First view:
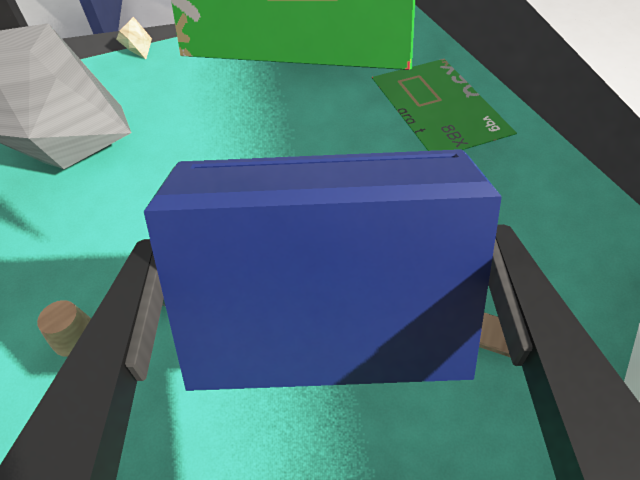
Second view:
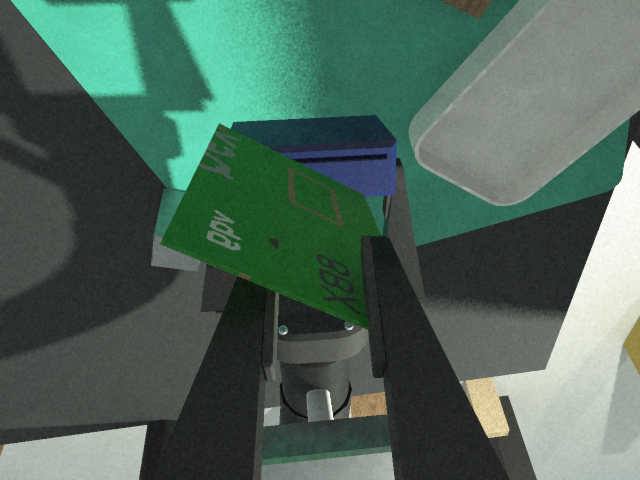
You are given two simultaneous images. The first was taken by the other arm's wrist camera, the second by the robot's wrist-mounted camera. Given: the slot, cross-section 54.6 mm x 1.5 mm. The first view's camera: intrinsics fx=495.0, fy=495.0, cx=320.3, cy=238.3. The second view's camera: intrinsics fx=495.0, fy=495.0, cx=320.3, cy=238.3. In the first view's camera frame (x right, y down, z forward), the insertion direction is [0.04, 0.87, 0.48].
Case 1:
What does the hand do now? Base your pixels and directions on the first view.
Roll the held plastic card 30 deg anticlockwise, as seen from its back end. Move the held plastic card 7.4 mm to the right and 5.9 mm nearer to the camera. Then push it straight in.
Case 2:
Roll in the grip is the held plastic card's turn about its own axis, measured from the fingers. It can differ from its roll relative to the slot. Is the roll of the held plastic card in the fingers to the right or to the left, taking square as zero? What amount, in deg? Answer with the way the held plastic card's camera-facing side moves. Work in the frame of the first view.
Left, 30 deg
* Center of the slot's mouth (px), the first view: [324, 160]
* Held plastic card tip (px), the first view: [282, 62]
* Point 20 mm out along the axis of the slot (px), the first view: [320, 60]
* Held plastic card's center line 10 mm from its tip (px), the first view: [278, 7]
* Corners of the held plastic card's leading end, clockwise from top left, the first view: [185, 56], [187, 56], [404, 69], [402, 69]
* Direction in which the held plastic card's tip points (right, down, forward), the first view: [0.04, 0.87, 0.49]
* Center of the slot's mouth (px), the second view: [313, 160]
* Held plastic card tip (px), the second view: [294, 161]
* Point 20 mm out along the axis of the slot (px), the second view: [317, 177]
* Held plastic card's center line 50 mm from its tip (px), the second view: [299, 221]
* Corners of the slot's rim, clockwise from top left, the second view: [242, 162], [384, 154], [383, 158], [242, 166]
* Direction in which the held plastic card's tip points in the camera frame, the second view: [-0.07, -0.43, 0.90]
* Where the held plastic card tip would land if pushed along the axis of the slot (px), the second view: [292, 146]
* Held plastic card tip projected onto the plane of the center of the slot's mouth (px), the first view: [289, 153]
